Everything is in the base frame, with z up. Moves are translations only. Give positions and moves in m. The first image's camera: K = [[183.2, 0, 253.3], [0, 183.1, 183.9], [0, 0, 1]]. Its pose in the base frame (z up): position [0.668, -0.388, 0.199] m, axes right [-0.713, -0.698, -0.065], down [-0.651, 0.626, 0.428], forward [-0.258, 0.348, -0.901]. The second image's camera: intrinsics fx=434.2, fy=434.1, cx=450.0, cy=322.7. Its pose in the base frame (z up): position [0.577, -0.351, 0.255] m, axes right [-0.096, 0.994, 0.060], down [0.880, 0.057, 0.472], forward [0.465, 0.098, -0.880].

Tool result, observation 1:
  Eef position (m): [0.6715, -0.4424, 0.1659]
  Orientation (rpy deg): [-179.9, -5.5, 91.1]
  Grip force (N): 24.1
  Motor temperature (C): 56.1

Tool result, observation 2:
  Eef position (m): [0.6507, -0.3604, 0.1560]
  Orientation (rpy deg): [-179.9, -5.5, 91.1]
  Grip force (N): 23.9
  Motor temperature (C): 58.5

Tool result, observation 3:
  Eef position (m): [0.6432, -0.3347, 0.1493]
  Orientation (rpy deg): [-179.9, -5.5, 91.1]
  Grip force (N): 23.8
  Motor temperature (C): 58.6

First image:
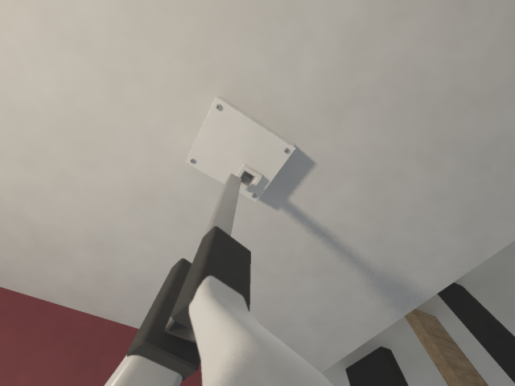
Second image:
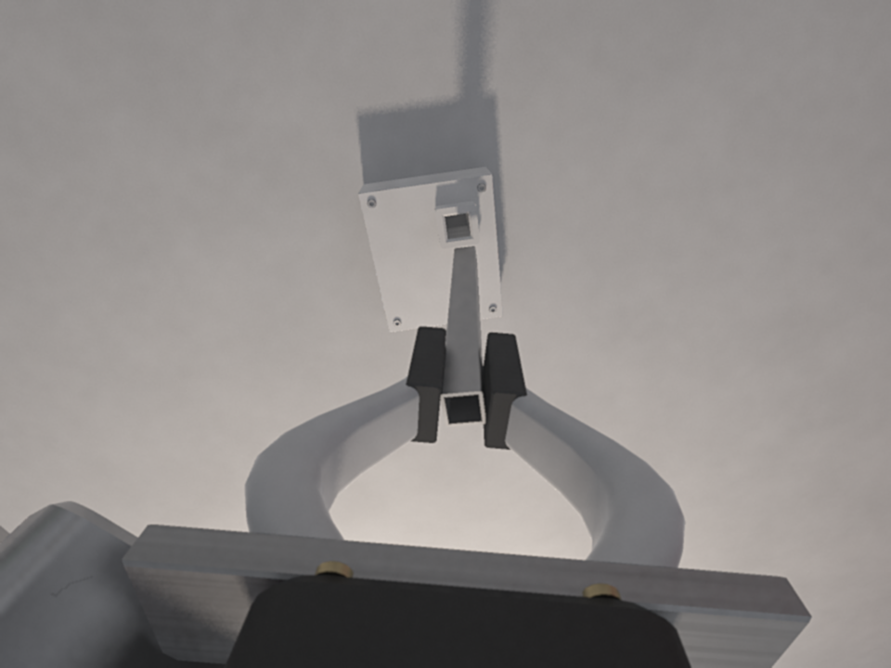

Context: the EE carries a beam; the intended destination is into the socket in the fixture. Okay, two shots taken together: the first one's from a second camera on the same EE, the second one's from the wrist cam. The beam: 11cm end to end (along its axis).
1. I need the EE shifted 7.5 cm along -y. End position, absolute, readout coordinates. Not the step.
[0.6432, -0.4097, 0.1493]
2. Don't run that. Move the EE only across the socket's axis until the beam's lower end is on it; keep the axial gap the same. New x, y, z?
[0.6329, -0.3384, 0.1493]
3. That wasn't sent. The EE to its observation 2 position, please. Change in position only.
[0.0075, -0.0257, 0.0067]
